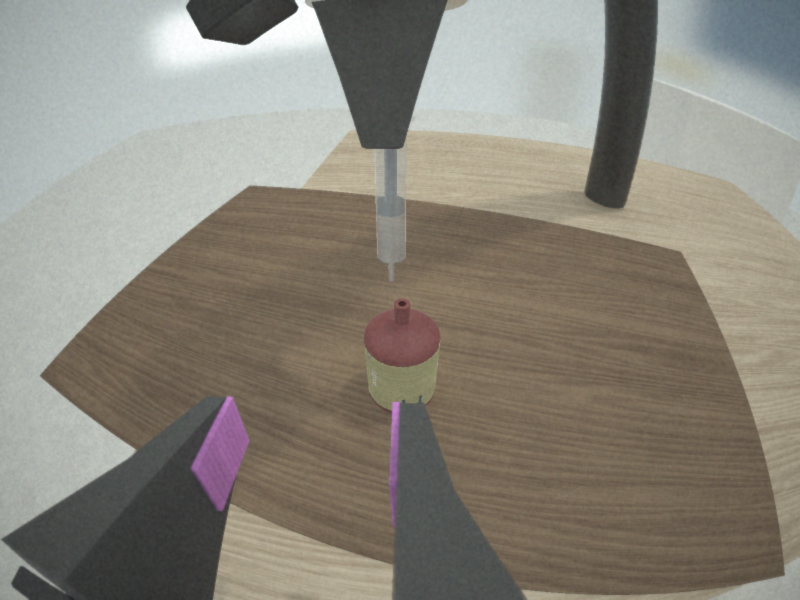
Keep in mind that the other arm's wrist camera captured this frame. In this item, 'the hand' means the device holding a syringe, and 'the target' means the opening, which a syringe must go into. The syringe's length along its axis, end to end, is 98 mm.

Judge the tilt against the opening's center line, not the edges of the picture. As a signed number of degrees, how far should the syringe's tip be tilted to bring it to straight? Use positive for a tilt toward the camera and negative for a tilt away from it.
-5°
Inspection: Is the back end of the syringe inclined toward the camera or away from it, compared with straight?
The back end is inclined 5° away from the camera.
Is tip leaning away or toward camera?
toward
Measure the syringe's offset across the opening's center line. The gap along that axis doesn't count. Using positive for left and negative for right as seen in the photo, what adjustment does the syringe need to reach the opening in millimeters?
-5.5 mm
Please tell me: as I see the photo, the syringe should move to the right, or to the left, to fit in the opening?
To the right
